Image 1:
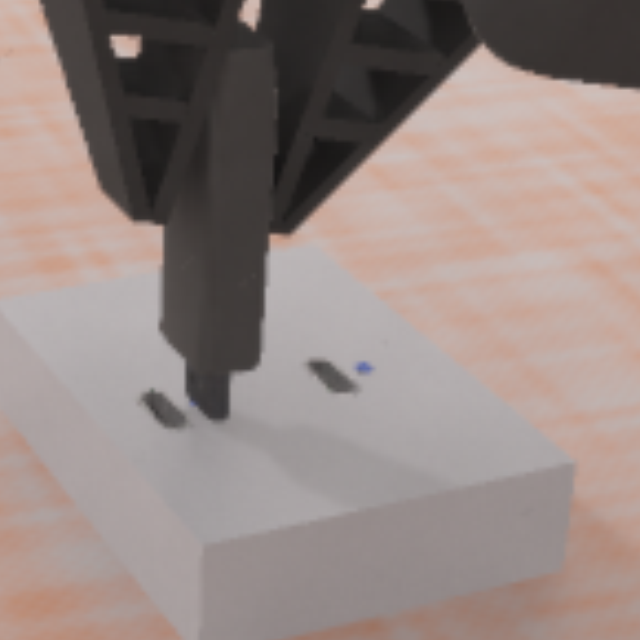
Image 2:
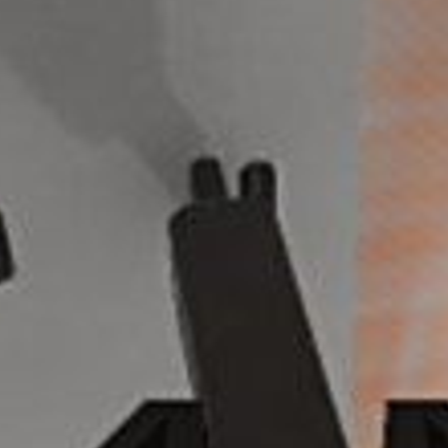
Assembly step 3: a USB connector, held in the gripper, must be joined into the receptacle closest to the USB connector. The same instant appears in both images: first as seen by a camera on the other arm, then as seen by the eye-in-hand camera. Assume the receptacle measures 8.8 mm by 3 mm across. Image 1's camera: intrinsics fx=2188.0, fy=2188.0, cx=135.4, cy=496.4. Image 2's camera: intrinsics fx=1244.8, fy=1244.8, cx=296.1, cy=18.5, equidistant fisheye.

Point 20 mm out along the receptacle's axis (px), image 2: (323, 399)

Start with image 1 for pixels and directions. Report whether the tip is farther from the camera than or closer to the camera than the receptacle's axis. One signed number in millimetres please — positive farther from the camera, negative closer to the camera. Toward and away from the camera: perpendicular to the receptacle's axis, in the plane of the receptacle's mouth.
-0.5

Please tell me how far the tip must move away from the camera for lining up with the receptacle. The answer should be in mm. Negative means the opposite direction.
+0.5
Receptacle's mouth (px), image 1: (163, 409)
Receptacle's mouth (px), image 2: (257, 201)
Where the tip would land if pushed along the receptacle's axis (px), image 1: (206, 412)
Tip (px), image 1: (206, 406)
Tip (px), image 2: (206, 194)
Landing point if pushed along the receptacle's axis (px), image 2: (204, 187)

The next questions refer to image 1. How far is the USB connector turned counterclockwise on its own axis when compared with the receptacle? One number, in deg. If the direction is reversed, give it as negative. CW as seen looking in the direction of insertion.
-1
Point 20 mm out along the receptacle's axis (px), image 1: (166, 246)
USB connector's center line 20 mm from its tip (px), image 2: (258, 399)

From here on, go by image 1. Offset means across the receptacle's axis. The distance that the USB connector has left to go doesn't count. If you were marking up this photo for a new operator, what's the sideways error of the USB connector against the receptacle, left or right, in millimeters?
Right, 4.8 mm

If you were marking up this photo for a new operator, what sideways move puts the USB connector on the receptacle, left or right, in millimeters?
Left, 4.8 mm
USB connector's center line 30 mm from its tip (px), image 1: (219, 153)

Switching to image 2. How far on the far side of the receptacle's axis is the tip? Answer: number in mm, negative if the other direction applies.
-3.1

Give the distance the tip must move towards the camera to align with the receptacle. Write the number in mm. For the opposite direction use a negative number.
-3.1
